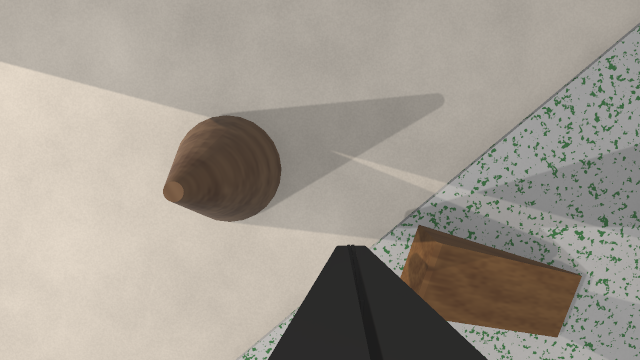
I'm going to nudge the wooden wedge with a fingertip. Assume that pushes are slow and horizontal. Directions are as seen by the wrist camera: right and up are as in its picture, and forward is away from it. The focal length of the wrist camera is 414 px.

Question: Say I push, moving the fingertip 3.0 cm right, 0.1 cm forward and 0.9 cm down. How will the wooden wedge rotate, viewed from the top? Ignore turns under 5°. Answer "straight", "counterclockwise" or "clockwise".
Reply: straight

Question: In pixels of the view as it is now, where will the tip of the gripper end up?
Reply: (436, 276)

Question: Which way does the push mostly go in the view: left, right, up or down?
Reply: right

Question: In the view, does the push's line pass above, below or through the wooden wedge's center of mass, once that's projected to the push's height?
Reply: Through it

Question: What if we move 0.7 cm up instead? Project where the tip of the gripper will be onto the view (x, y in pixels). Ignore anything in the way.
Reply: (350, 231)

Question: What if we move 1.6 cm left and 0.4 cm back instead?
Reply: (304, 252)

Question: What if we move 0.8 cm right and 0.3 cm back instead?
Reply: (375, 252)

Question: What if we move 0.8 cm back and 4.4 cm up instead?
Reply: (352, 119)
